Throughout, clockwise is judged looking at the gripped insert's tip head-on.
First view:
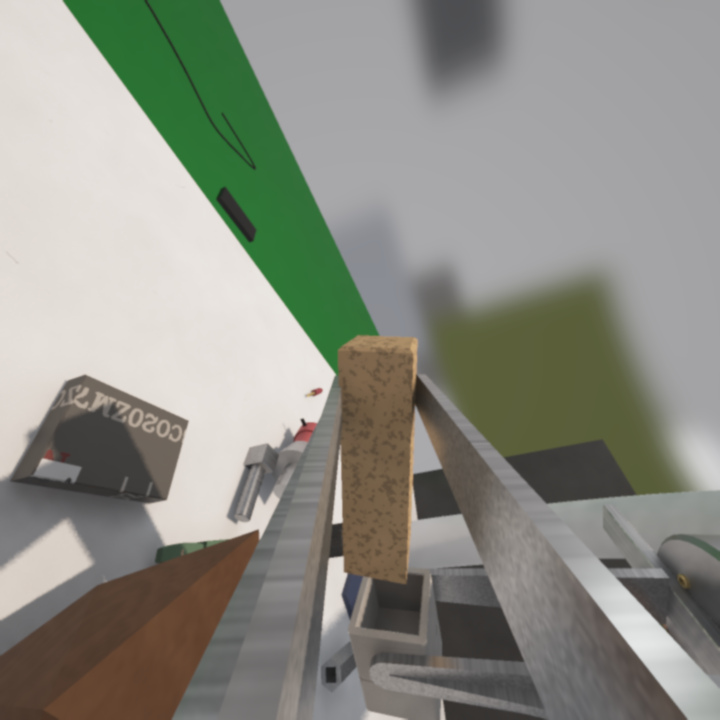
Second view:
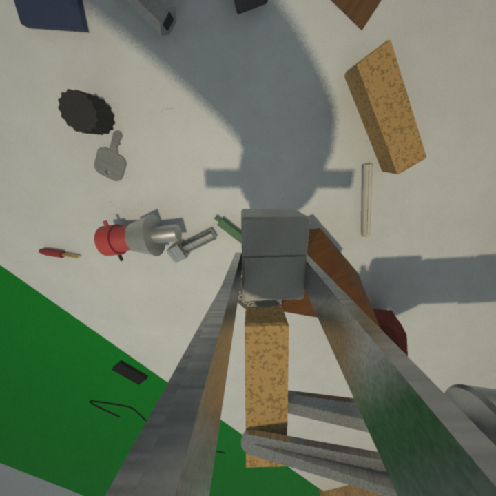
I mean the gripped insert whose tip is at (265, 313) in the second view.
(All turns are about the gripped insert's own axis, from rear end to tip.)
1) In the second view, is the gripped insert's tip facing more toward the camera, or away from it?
Toward

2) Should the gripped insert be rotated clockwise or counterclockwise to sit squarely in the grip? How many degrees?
Clockwise, 13.8°

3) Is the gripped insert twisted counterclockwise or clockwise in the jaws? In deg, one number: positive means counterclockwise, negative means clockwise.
13.8
